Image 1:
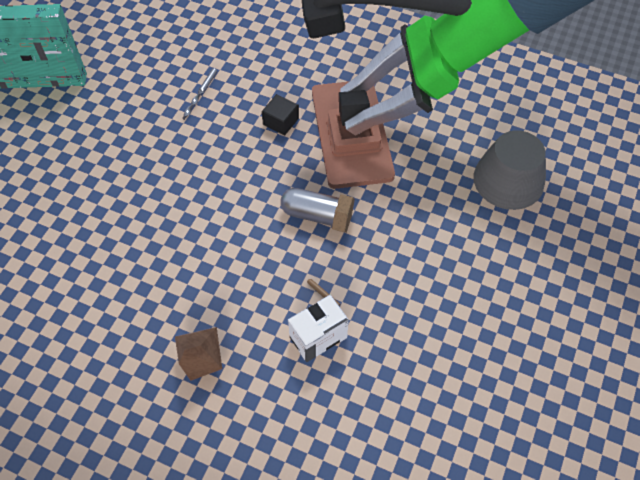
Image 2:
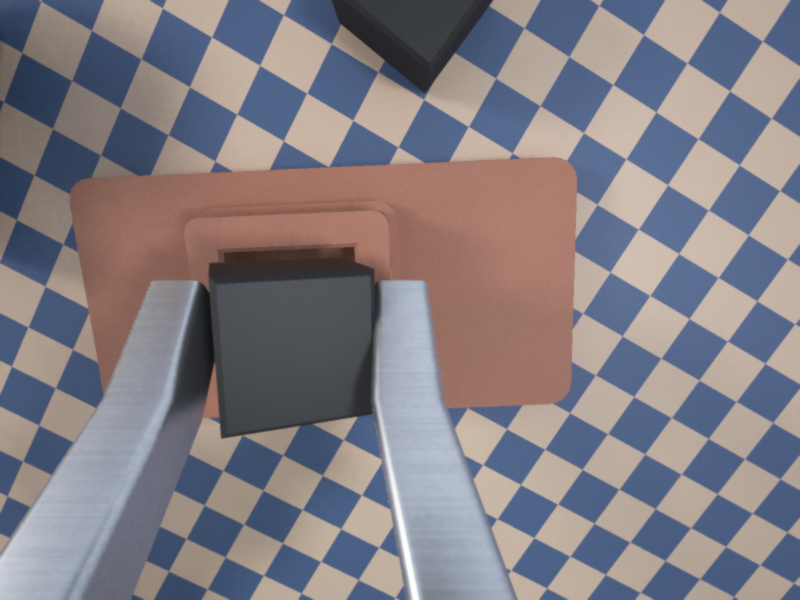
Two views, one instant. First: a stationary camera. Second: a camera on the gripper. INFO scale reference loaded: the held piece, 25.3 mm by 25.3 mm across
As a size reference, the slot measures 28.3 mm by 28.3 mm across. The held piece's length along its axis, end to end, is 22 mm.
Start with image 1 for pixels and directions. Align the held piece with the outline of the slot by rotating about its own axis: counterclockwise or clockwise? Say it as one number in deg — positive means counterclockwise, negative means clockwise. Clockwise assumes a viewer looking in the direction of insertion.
3
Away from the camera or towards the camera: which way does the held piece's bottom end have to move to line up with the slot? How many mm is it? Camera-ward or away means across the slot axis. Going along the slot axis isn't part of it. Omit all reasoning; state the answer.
Away, 0.2 mm
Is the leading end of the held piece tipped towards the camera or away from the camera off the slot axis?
Towards
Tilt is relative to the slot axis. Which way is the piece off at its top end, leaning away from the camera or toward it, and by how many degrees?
Away from the camera, 21°
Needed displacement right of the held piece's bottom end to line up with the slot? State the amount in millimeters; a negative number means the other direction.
0.6
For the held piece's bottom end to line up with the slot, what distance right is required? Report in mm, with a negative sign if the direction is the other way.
0.6
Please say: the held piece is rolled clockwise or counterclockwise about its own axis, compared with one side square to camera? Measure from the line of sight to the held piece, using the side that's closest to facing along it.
Counterclockwise
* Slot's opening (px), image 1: [354, 125]
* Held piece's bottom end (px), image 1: [354, 118]
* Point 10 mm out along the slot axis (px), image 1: [355, 118]
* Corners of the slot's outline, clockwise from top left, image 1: [337, 115], [367, 111], [372, 135], [341, 138]
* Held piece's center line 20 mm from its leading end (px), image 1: [353, 98]
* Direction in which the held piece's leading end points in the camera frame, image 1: [0.05, 0.78, 0.62]
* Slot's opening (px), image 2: [293, 314]
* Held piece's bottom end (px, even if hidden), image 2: [282, 322]
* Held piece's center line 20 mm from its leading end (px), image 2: [298, 350]
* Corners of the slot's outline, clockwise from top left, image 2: [221, 252], [354, 247], [361, 373], [236, 378]
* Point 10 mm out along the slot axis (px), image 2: [282, 326]
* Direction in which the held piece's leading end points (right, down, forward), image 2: [-0.36, -0.18, 0.92]
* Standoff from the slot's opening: 9.7 mm
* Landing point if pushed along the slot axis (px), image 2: [293, 311]
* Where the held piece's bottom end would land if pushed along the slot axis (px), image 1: [353, 125]
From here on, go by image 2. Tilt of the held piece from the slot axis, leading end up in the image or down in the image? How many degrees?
Down, 1°
